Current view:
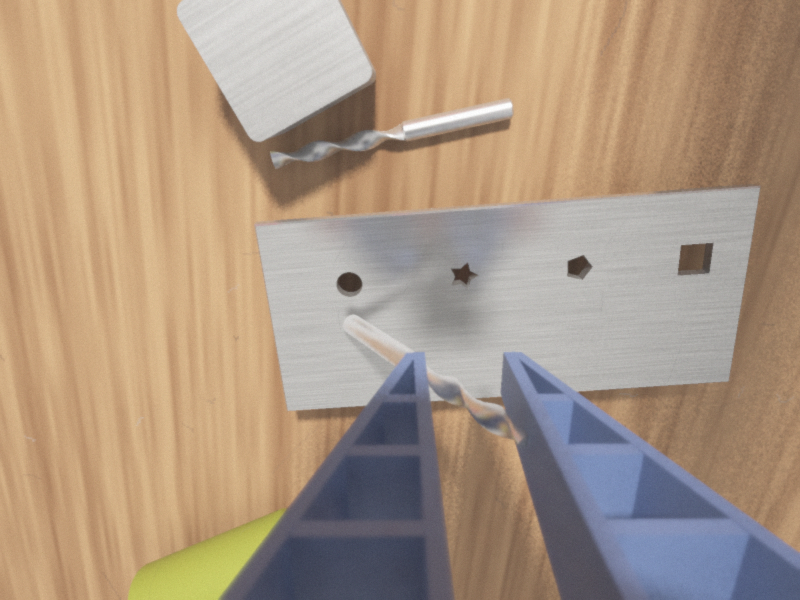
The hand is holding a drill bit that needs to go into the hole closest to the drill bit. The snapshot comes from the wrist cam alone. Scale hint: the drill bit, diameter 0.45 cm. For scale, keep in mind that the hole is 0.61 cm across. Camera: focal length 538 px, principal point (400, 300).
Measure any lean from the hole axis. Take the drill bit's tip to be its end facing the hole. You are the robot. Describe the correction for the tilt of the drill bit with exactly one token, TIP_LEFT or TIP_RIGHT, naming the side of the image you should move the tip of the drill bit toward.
TIP_RIGHT
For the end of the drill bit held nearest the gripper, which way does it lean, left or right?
right
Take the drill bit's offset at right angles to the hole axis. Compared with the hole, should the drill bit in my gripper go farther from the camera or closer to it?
It should go closer to the camera.
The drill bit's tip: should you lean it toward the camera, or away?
toward
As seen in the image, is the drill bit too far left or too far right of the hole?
Too far right
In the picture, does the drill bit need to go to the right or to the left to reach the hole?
It needs to go to the left.
